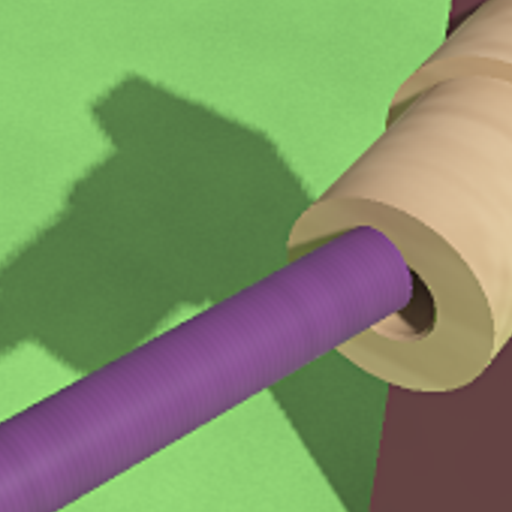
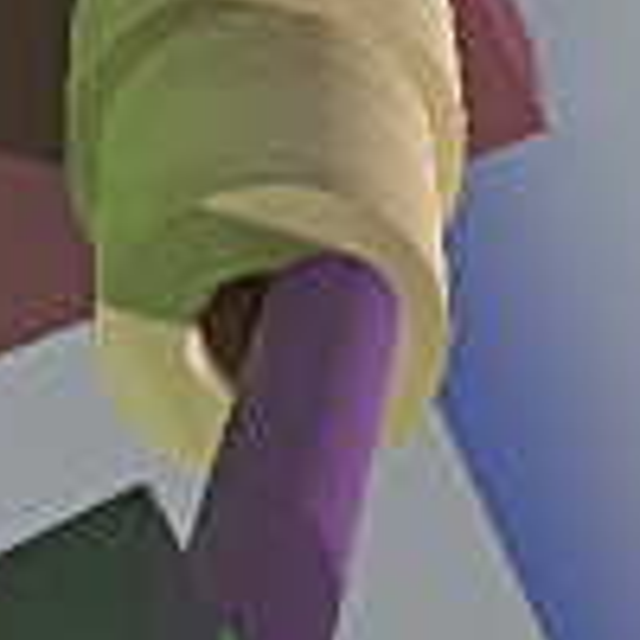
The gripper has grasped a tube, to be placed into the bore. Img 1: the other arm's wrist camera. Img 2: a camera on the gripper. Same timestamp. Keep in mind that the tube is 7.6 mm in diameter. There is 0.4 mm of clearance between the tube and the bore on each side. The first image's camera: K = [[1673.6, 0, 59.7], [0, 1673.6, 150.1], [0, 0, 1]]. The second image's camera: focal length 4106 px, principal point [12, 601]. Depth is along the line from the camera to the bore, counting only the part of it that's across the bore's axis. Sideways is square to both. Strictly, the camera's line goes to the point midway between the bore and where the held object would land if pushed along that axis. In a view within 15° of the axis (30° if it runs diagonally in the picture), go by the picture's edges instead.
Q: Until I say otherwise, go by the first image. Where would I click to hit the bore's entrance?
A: [386, 296]
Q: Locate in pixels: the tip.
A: [378, 267]
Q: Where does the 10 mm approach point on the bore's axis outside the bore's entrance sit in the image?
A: [323, 366]
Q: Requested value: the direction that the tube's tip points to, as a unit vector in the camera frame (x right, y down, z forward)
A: [0.81, -0.38, 0.44]
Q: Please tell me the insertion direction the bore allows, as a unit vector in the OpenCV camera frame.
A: [0.62, -0.51, 0.59]
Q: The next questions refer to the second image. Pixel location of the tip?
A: [331, 317]
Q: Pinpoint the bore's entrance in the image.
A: [271, 340]
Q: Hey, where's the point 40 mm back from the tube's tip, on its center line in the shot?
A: [262, 578]
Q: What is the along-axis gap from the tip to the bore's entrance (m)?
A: 0.001 m
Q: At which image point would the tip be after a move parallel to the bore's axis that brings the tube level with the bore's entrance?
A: [331, 306]
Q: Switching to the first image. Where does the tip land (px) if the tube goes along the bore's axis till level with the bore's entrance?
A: [385, 259]
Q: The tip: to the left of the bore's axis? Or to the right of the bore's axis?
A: Left
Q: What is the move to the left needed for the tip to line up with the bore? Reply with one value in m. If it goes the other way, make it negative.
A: -0.002
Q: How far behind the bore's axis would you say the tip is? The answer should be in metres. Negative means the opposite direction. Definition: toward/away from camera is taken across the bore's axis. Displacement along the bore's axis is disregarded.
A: -0.003
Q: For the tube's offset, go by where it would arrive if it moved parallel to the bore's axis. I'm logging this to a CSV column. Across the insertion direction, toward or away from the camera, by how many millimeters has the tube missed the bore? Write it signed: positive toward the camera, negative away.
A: 3
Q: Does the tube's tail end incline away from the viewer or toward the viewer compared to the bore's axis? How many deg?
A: Away, 6 degrees
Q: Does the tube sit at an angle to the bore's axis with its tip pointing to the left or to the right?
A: Right
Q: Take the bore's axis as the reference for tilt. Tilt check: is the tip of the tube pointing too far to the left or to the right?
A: right
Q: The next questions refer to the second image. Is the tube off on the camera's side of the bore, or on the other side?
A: the camera's side
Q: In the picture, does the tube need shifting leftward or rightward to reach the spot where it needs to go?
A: It needs shifting leftward.
